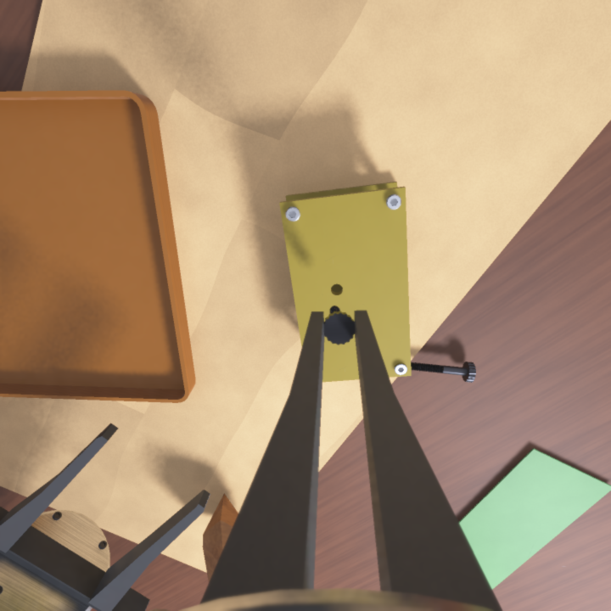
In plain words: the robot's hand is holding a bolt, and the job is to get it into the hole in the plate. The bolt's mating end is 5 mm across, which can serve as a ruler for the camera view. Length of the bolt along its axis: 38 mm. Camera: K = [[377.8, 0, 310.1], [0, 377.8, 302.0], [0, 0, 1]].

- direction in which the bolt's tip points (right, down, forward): [0.02, -0.16, 0.99]
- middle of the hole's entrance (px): [336, 289]
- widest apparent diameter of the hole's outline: 12 px
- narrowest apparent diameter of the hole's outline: 11 px
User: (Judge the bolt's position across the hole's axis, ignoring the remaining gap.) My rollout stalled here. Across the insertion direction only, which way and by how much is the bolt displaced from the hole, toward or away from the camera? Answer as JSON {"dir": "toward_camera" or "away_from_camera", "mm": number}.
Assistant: {"dir": "away_from_camera", "mm": 4.6}
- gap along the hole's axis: 14.9 mm
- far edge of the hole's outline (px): [336, 295]
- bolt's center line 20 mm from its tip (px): [336, 319]
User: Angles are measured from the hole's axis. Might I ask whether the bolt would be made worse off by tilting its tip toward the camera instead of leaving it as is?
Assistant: No
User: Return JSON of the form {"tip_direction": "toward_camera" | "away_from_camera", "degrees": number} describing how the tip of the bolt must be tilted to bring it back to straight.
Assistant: {"tip_direction": "toward_camera", "degrees": 13.8}
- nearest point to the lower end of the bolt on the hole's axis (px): [337, 301]
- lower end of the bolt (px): [334, 310]
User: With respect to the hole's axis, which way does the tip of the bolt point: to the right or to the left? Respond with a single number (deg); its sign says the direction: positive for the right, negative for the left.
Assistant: -2.6
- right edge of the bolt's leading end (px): [340, 310]
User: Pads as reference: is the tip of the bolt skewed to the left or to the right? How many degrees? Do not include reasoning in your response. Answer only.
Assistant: 2.9° left
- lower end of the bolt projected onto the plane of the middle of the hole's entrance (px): [334, 298]
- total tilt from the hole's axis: 14.1°
